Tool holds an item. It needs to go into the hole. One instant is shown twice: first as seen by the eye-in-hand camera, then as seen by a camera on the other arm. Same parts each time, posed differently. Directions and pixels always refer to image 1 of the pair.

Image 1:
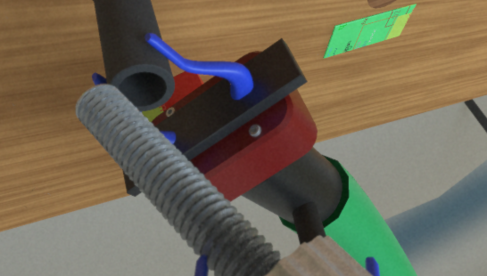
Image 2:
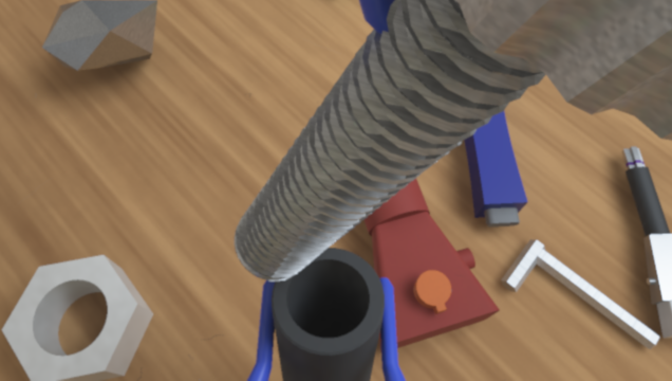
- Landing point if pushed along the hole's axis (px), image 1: (96, 95)

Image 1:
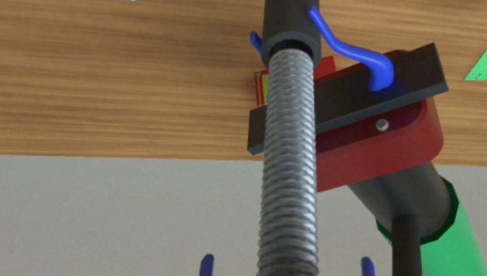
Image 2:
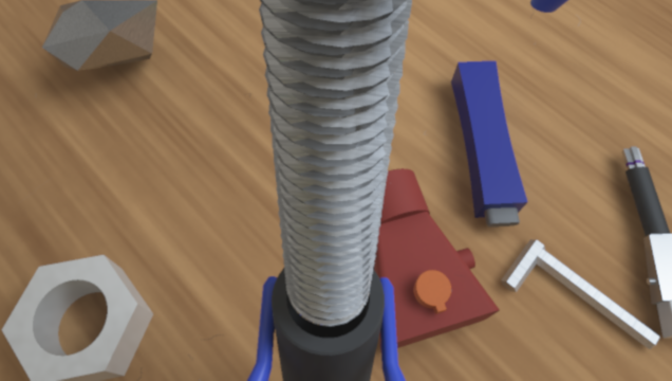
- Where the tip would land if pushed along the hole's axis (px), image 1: (291, 56)

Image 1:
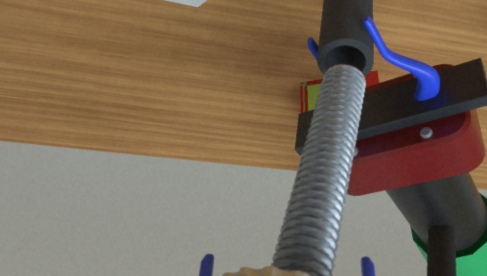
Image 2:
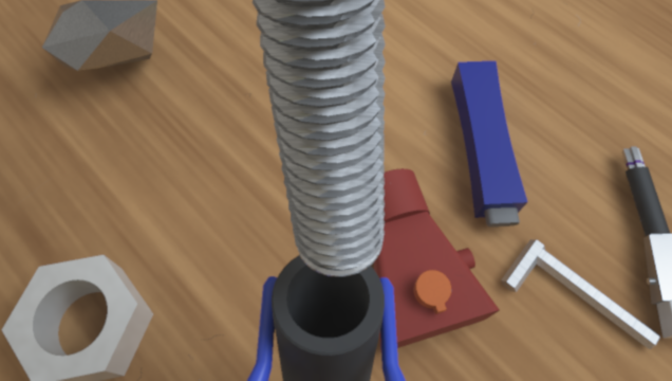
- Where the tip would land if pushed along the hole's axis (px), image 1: (345, 54)
